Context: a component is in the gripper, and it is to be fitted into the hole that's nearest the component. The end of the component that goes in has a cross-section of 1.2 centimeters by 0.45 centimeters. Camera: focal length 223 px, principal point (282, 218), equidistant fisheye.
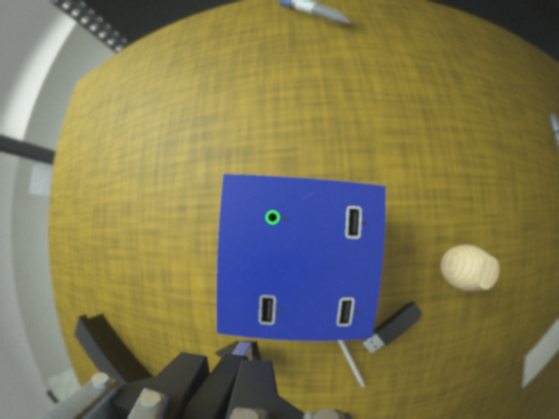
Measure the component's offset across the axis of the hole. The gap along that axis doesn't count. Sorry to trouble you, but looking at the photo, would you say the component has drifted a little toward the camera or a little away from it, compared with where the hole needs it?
away
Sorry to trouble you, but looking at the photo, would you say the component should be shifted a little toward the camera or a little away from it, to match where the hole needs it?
toward
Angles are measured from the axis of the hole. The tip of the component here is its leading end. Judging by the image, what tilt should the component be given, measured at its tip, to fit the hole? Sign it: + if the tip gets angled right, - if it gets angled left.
-6°
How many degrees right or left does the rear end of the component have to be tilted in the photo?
6° right.
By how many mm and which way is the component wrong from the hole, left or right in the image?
4.2 mm left
